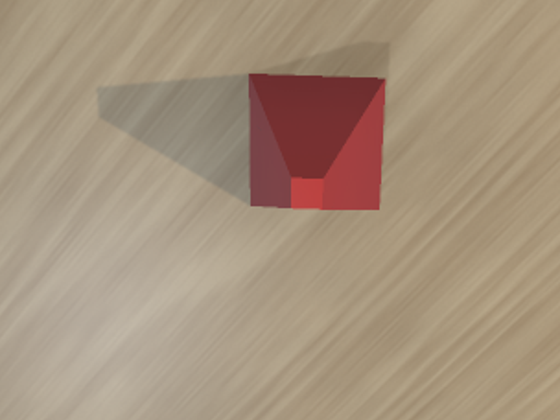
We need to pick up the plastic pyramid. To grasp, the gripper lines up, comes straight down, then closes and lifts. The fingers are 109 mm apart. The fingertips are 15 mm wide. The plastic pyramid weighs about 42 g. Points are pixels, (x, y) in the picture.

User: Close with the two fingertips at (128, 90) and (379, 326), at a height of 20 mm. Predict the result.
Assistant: It slips out as the fingers close.
